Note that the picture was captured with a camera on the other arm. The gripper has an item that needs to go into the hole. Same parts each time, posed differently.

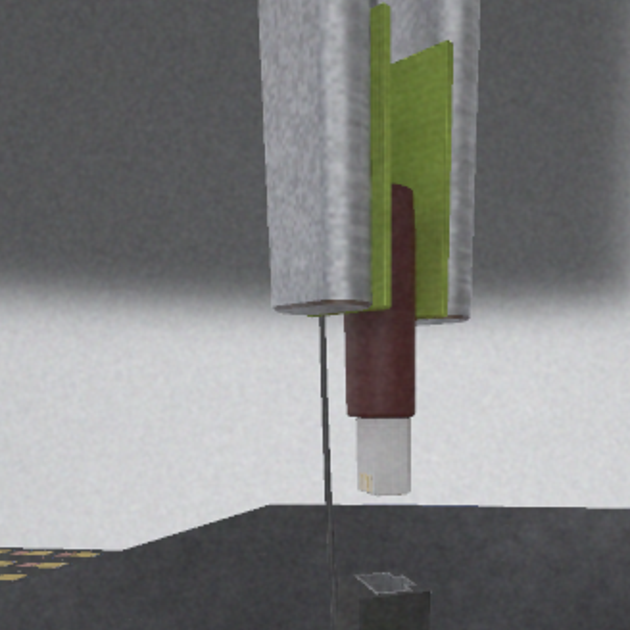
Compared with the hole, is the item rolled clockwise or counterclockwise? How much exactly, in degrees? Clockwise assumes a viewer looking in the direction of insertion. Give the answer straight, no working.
Clockwise, 2°
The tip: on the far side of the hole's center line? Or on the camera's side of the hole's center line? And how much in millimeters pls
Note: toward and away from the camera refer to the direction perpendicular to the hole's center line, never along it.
Camera's side, 1 mm

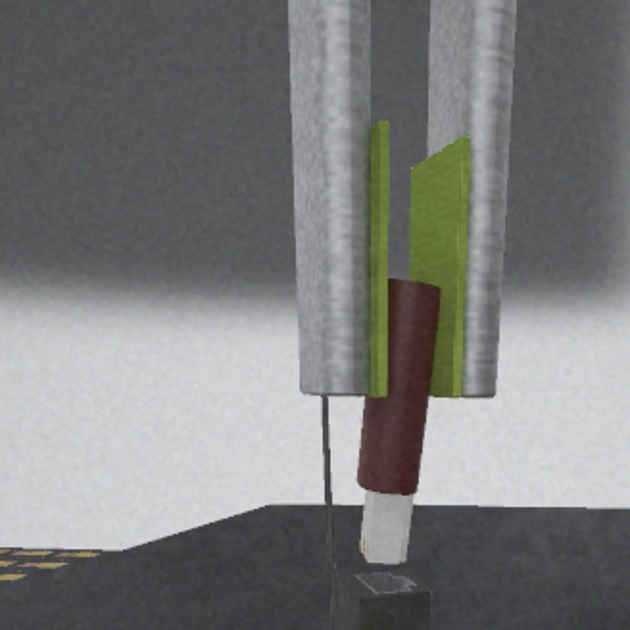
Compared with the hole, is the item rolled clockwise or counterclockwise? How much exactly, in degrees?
Clockwise, 12°
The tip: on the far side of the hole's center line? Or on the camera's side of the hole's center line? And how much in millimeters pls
Far side, 2 mm

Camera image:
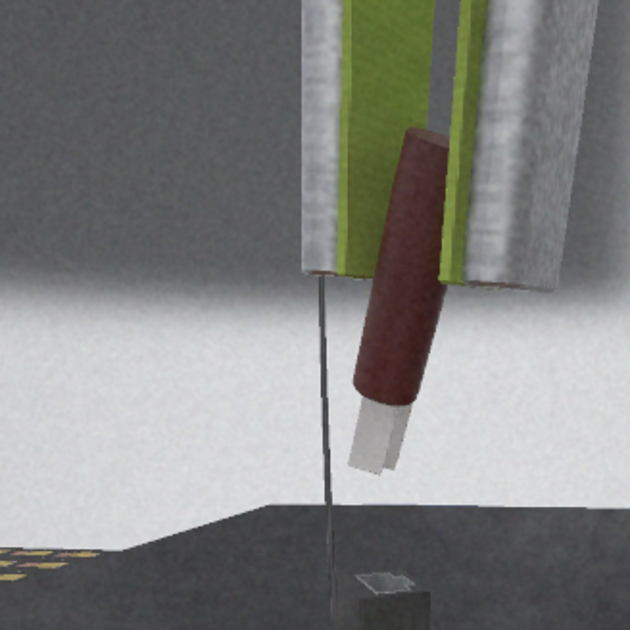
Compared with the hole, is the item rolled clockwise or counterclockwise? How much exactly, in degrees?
Clockwise, 29°
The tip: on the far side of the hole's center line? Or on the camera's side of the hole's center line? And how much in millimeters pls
Camera's side, 3 mm

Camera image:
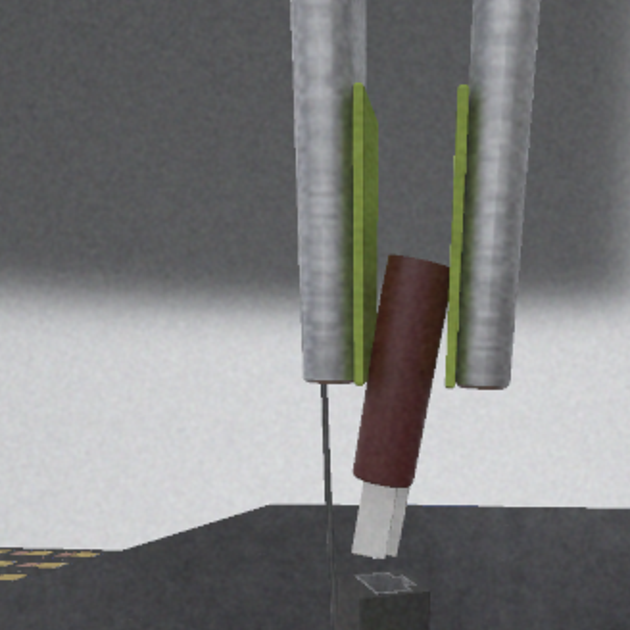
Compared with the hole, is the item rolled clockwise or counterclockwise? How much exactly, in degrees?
Clockwise, 27°
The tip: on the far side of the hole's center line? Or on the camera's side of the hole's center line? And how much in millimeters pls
Camera's side, 3 mm

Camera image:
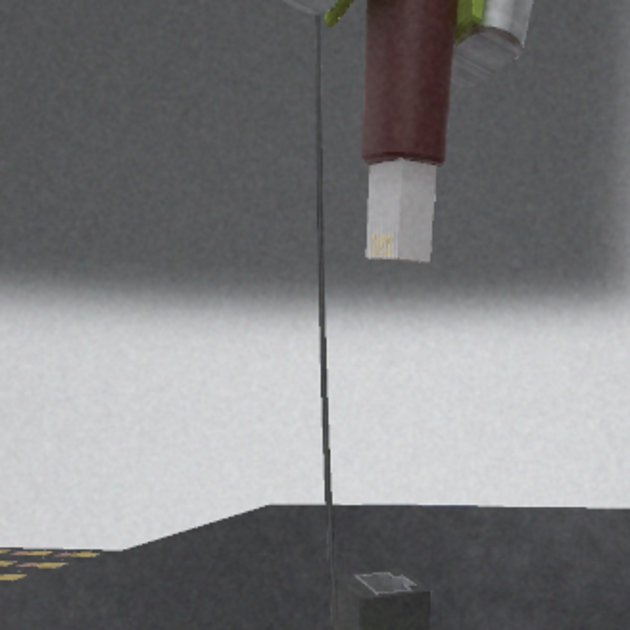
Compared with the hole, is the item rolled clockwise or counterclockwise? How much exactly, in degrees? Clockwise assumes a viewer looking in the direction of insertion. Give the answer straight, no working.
Counterclockwise, 7°
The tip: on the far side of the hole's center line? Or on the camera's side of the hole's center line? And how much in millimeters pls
Camera's side, 3 mm

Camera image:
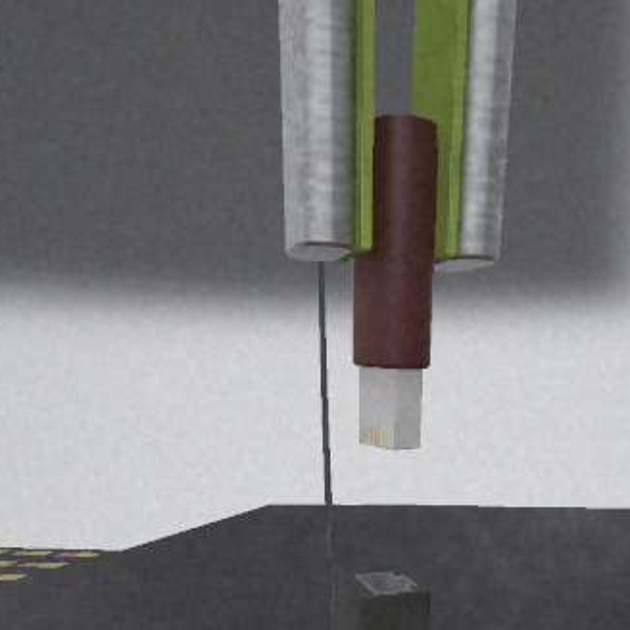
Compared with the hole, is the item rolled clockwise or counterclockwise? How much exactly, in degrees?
Counterclockwise, 14°
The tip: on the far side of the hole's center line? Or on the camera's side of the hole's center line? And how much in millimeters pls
Camera's side, 1 mm

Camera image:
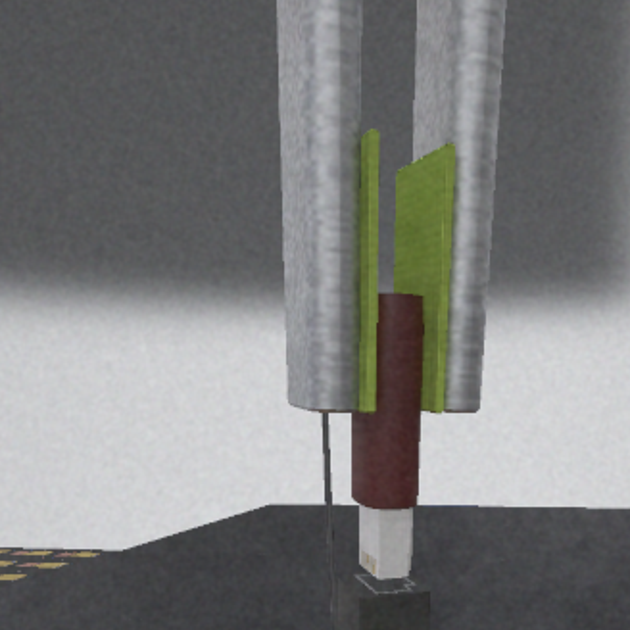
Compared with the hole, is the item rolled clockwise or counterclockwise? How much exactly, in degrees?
0°
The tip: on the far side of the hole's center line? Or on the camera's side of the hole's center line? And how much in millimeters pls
0 mm

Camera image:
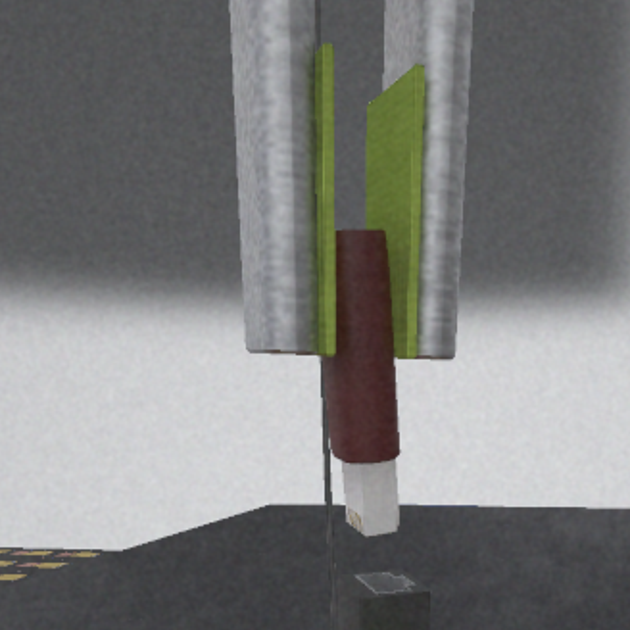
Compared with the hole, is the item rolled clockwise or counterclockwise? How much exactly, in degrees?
0°
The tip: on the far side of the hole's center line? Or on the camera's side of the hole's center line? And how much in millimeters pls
Camera's side, 1 mm
